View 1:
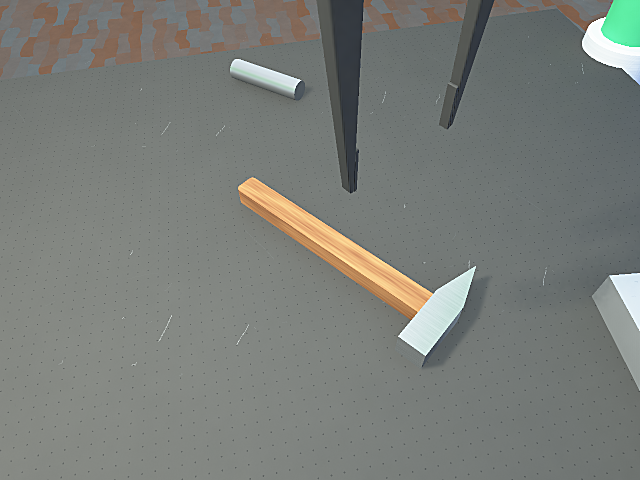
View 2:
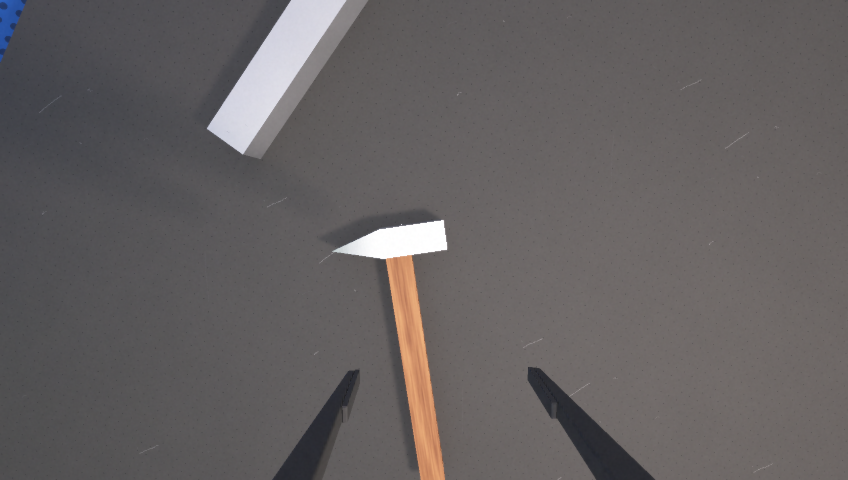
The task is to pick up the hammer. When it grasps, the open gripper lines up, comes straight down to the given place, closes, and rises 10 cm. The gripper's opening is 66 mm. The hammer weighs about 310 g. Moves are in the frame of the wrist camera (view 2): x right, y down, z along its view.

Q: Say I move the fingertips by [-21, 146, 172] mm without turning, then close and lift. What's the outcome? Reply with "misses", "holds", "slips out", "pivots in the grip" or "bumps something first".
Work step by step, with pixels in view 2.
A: Open fingertips: [371, 468] and [446, 466]
Their height above the table: 5 mm
Way in: clear.
The fingers overlap it by 12 mm from their tips.
Width at the pads: 19 mm
Once gripped, the pads press on it head-on.
Weight: about 310 g
Center of mass: [402, 257], 189 mm horizontally from the middle of where it's gripped
That's more twist than the pads can resist.
Answer: pivots in the grip

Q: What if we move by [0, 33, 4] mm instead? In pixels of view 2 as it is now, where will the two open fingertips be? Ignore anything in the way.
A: [361, 452] and [524, 449]

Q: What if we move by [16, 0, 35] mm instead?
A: [404, 348] and [538, 346]

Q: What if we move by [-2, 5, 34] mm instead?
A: [367, 359] and [502, 357]

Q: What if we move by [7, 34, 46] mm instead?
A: [388, 407] and [514, 405]

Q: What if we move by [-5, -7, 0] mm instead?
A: [347, 357] and [515, 354]

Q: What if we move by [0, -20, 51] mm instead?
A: [377, 302] and [500, 300]

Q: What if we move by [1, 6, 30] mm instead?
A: [372, 364] and [511, 362]
